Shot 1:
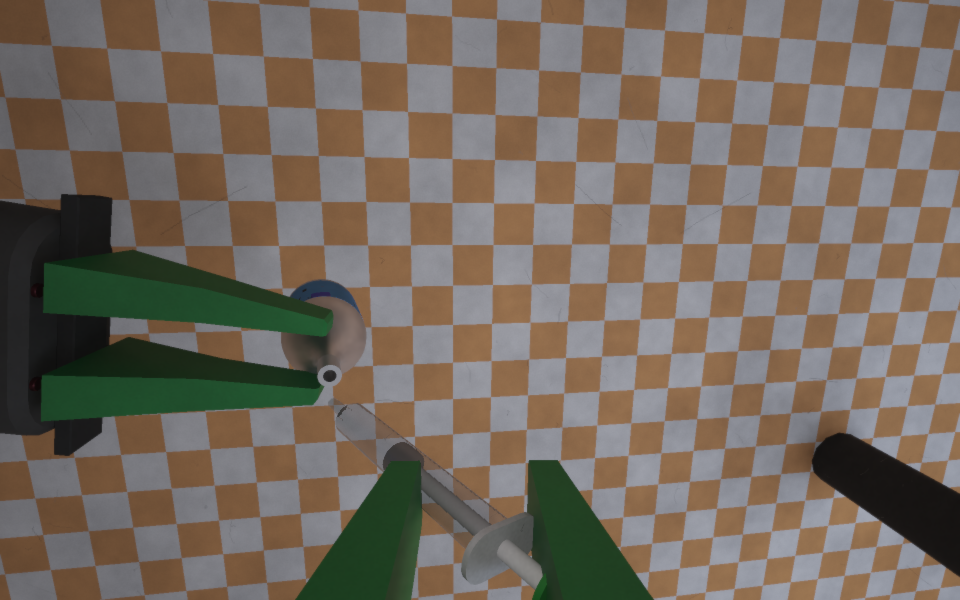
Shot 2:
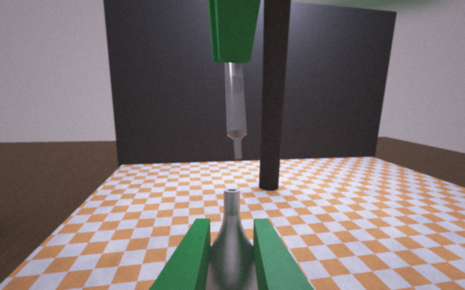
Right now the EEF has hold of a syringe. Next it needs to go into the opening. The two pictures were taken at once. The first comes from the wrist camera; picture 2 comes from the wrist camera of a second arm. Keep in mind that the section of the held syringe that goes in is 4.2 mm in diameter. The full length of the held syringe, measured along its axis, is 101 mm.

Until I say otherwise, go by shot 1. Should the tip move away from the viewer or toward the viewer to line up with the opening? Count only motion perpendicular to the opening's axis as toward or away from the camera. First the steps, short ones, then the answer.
Shot 1: tip at (332, 402), opening at (329, 375)
Shot 2: tip at (238, 158), opening at (231, 190)
Let g be the gap along the axis, d the offset away from shot 1's camera, and s the offset to the right in shot 1
s ≈ -0.2 mm
In shot 1 it looks 9.3 mm out along the axis: 0.37 g + 0.93 d = 9.3
In shot 2 it looks 16.3 mm out along the axis: 0.98 g + 0.05 d + 0.2 s = 16.3
Solving: g = 16.5 mm, d = 3.4 mm
=> toward
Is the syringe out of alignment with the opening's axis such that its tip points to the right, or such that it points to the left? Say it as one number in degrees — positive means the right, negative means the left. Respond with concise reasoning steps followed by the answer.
Tip at (332, 402)
50 mm back along its center line: (412, 470)
If it were straight, that would be at (343, 487)
The difference has a component of 71.8 px to the right
At about 4.0 px/mm, that's 71.8 / 4.0 = 18.0 mm
Its back end leans asin(18.0 / 50) = 21° that way, so its tip points to the left
=> -21
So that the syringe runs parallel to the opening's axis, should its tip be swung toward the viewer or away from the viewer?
away
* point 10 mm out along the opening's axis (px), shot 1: (331, 386)
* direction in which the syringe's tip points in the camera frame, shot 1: [-0.66, -0.21, 0.73]
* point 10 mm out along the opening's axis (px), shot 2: (231, 171)
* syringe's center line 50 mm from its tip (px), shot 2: (234, 79)
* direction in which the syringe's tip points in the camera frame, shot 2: [0.04, 0.93, -0.35]
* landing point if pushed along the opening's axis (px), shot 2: (238, 190)
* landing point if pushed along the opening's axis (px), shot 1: (330, 384)
